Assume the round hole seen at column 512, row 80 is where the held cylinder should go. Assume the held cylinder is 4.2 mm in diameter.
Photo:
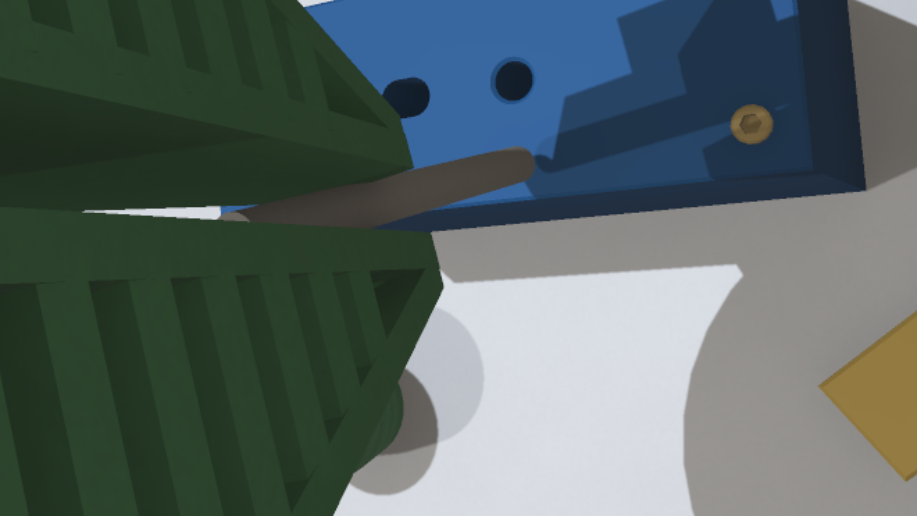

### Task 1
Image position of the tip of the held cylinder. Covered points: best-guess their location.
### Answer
[517, 164]
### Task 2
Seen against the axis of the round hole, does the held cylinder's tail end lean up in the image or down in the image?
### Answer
Down
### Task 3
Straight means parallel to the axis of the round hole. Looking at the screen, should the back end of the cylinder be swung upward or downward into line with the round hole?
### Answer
upward
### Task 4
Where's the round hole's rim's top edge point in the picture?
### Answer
[517, 60]
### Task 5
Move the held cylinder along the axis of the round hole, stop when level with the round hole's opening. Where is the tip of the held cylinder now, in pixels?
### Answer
[530, 166]
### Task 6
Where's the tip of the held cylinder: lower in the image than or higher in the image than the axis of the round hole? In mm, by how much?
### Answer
Lower, 9.4 mm
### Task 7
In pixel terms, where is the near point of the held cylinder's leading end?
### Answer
[534, 168]
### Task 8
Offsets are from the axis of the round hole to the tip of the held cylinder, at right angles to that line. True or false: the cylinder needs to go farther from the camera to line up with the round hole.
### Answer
True
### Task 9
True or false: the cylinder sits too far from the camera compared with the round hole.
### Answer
False
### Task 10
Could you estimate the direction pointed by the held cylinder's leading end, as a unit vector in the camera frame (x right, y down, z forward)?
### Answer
[0.53, -0.14, 0.83]
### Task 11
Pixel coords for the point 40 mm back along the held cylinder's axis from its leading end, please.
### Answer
[339, 211]
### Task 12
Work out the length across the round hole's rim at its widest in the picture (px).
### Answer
41 px
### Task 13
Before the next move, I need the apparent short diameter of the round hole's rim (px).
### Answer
37 px
